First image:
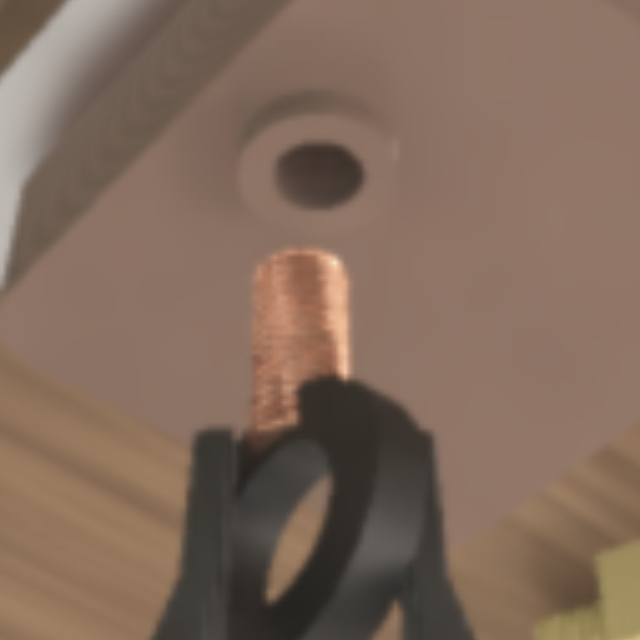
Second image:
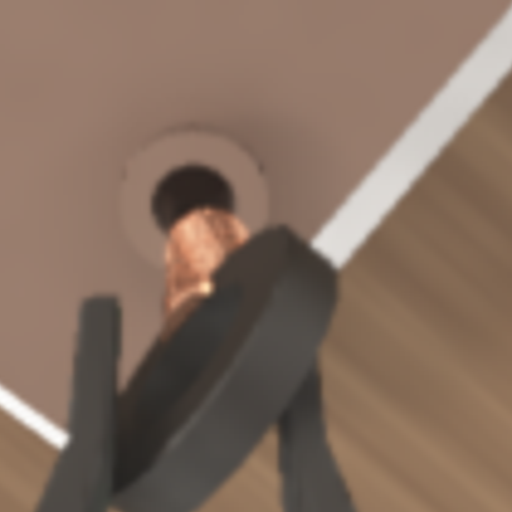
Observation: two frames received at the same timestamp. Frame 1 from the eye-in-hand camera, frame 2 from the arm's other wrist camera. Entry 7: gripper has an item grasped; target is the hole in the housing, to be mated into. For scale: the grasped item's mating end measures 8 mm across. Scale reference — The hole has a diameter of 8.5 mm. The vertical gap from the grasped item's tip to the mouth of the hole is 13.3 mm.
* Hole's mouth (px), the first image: (318, 176)
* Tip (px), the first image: (301, 278)
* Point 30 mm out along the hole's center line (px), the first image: (318, 427)
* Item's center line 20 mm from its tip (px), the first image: (298, 460)
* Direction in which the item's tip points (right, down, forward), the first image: [0.00, -0.64, 0.77]
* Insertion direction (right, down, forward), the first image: [0.00, -0.64, 0.77]
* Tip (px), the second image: (209, 249)
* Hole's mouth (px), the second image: (193, 204)
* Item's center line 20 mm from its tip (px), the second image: (211, 335)
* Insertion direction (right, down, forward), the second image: [0.00, -0.20, 0.98]
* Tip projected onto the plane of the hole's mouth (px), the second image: (208, 203)
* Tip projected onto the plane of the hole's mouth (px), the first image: (302, 177)
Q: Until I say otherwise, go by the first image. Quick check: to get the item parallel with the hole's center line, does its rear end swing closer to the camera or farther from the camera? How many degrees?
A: 0 degrees
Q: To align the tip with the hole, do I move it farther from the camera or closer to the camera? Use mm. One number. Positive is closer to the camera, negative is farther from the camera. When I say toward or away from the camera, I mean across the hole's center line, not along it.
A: 0.1
